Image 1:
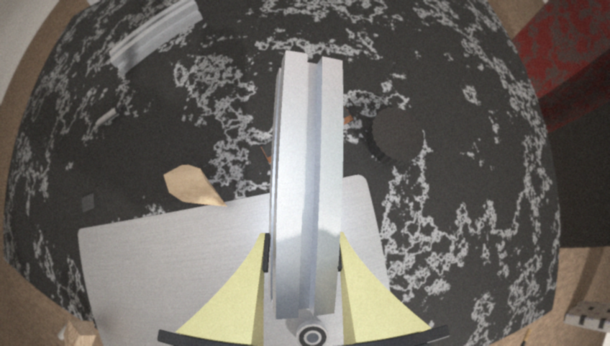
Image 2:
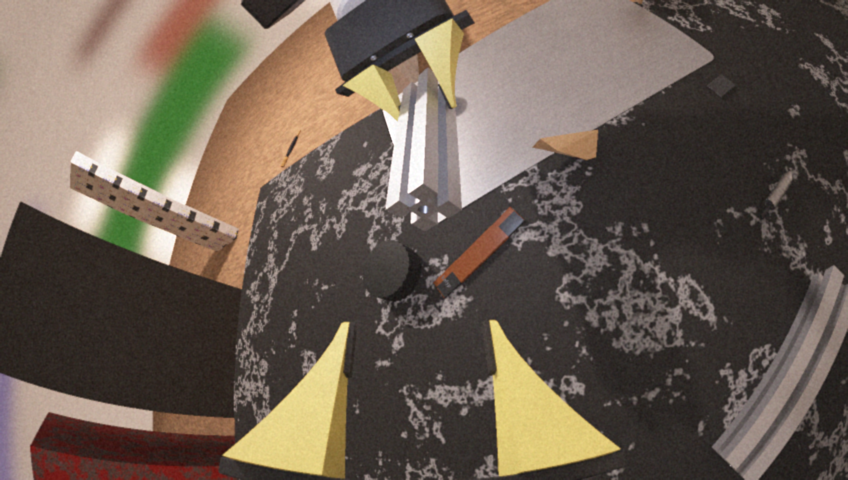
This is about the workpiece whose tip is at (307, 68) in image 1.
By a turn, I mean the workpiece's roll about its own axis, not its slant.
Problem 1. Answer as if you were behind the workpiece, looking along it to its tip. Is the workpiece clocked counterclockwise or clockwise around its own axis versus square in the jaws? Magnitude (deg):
Clockwise, 14 deg

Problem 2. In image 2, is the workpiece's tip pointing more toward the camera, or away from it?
Toward

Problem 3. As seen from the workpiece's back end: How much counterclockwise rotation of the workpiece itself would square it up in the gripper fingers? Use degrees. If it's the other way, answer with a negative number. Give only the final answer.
14
